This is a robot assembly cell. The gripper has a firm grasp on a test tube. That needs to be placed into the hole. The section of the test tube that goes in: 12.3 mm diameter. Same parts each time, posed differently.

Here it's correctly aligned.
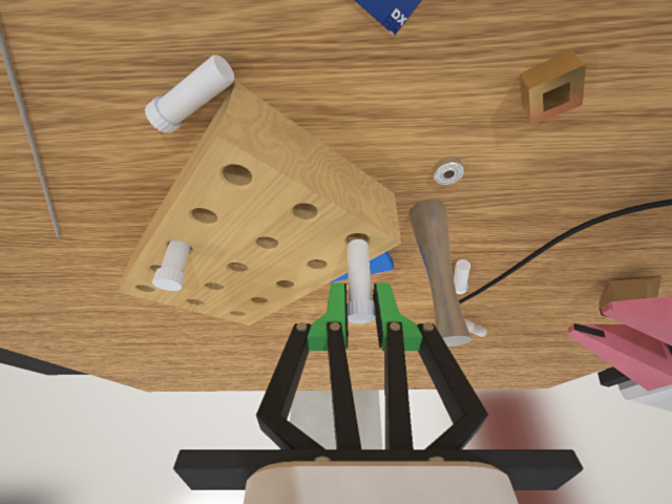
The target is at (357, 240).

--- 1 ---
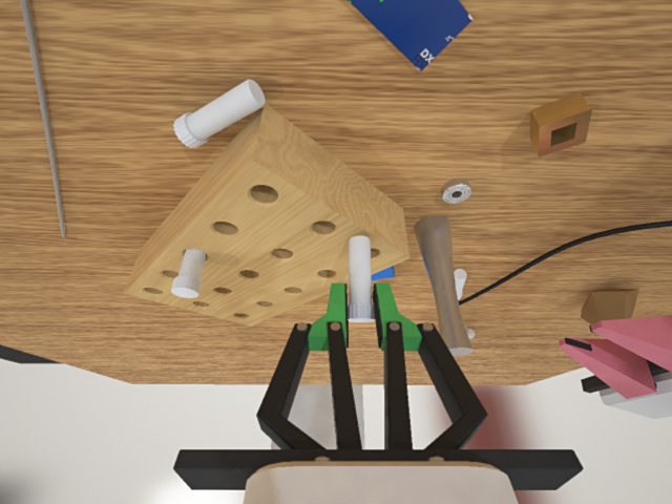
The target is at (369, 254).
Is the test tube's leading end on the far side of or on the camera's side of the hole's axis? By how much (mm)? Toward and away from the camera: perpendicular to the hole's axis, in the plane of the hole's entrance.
camera's side, 20 mm
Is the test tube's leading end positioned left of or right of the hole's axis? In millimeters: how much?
left, 5 mm
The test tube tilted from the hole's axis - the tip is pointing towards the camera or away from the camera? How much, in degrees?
towards, 11 degrees
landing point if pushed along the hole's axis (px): (359, 237)
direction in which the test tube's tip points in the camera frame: [0.01, -0.94, 0.35]

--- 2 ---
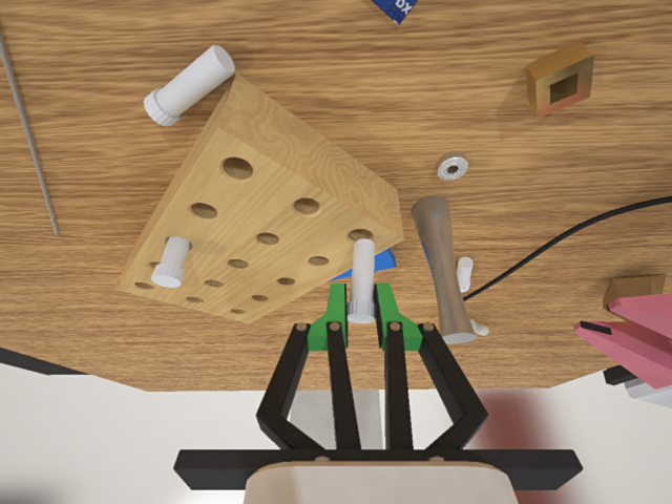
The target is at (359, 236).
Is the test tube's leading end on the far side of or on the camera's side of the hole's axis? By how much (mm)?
far side, 3 mm
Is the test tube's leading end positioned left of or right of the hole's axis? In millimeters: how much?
right, 3 mm
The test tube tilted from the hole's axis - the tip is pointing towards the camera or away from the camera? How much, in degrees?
towards, 1 degree
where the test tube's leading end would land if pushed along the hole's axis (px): (364, 239)
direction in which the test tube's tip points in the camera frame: [0.09, -0.85, 0.51]

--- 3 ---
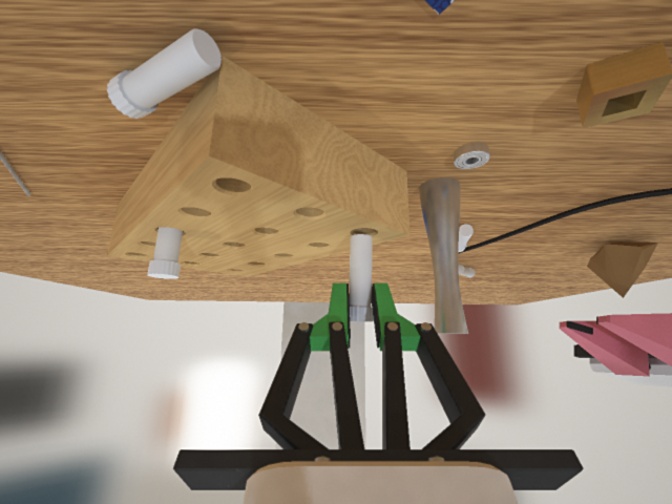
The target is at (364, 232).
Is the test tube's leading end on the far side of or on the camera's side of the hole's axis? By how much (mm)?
0 mm
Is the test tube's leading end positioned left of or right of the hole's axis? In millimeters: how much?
left, 2 mm
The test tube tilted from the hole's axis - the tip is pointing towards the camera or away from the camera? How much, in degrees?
towards, 6 degrees
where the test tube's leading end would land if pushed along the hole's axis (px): (361, 232)
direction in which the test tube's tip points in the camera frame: [0.03, -0.99, 0.15]

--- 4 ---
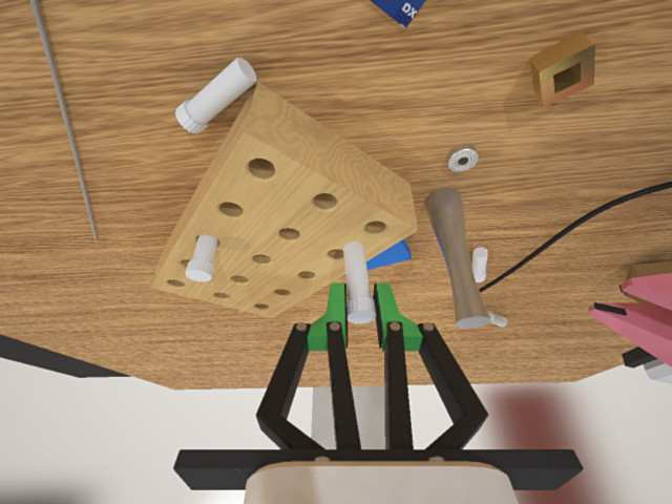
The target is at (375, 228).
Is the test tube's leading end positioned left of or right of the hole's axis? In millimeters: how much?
left, 14 mm
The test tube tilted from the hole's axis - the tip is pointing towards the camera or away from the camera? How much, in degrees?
away, 5 degrees
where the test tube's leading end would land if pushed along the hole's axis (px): (352, 229)
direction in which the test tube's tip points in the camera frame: [-0.06, -0.78, 0.62]
